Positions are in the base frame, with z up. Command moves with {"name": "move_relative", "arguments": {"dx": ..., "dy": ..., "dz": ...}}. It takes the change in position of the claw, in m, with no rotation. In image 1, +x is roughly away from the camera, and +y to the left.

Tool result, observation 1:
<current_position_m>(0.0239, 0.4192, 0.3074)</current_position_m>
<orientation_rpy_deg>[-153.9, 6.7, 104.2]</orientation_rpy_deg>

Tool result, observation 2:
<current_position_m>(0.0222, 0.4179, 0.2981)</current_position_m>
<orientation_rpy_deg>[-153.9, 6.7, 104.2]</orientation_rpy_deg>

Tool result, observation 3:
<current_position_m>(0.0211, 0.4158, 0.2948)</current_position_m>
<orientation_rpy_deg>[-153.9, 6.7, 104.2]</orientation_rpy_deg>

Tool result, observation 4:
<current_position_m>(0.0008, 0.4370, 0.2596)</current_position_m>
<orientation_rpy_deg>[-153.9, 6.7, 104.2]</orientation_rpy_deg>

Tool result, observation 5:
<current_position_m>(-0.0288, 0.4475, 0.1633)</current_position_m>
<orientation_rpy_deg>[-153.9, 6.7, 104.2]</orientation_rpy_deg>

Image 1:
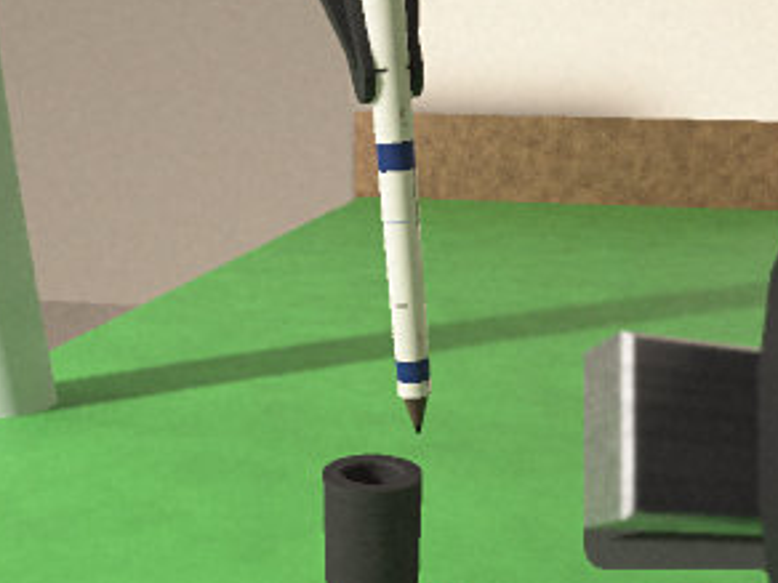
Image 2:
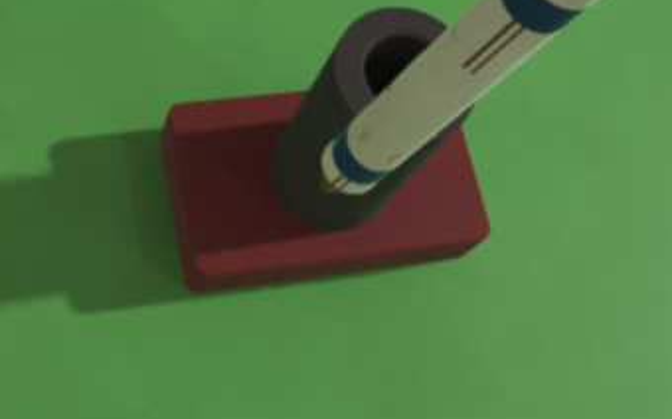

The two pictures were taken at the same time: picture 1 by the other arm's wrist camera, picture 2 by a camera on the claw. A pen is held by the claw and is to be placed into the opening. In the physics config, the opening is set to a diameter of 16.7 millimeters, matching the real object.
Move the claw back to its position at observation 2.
{"name": "move_relative", "arguments": {"dx": 0.0510, "dy": -0.0296, "dz": 0.1348}}
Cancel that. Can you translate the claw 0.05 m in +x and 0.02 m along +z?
{"name": "move_relative", "arguments": {"dx": 0.0500, "dy": 0.0000, "dz": 0.0200}}
